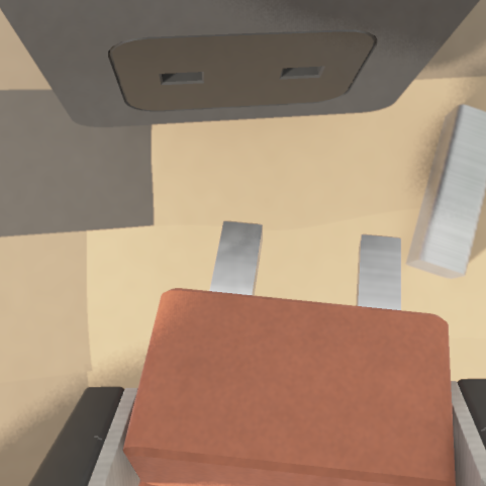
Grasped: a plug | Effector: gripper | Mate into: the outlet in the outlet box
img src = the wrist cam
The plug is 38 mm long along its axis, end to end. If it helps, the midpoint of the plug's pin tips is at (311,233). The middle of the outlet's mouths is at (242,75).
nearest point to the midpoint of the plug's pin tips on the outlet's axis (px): (257,245)
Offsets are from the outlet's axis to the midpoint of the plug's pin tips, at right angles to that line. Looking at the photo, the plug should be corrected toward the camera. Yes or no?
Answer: No
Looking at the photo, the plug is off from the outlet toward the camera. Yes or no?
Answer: Yes
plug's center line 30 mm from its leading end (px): (292,420)
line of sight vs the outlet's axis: 69 deg
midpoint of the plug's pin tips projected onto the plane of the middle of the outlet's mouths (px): (292,52)
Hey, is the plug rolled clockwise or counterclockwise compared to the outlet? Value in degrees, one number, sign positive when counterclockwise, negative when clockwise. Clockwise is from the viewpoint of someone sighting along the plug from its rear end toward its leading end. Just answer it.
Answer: 6
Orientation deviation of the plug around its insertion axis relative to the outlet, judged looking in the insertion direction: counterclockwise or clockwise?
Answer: counterclockwise
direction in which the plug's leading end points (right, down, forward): [0.10, -0.79, 0.61]
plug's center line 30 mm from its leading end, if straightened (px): (331,428)
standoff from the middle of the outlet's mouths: 31.4 mm
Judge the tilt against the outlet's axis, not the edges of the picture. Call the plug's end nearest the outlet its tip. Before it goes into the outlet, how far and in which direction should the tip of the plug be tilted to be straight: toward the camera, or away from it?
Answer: 26° toward the camera
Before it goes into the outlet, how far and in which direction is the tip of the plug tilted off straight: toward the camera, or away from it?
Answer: 26° away from the camera
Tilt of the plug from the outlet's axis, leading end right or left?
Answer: right
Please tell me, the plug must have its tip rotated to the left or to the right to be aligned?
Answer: To the left.
